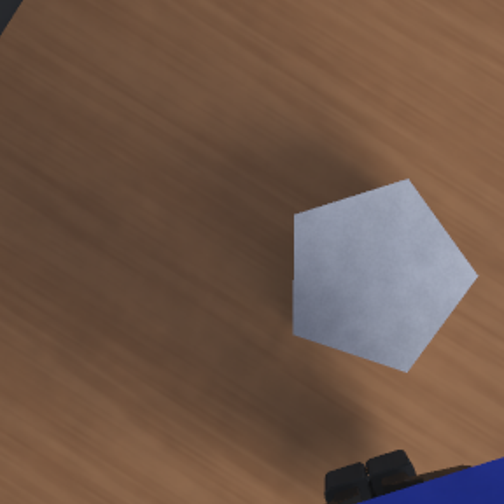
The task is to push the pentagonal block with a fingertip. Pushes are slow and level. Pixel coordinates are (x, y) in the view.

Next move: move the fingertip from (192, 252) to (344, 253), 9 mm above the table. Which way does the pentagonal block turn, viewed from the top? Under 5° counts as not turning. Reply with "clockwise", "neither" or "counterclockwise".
clockwise
